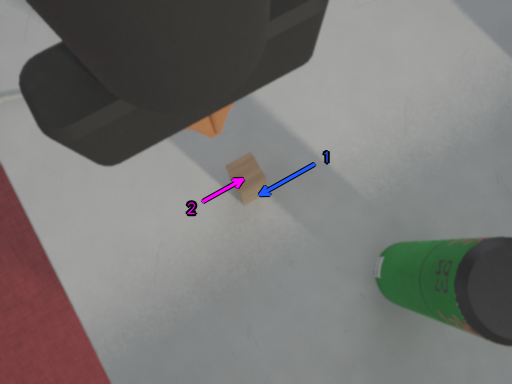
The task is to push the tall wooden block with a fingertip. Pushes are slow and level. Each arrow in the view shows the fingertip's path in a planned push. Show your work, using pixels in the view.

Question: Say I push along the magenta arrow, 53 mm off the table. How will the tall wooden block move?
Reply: Center of mass: [247, 181]
Path: [203, 201] to [242, 179]
The push is 53 mm up, and the edge of the base is 10 mm past the center of mass.
Tipping takes table friction over about 0.2, and most tables have more.
Answer: It starts to tip over.
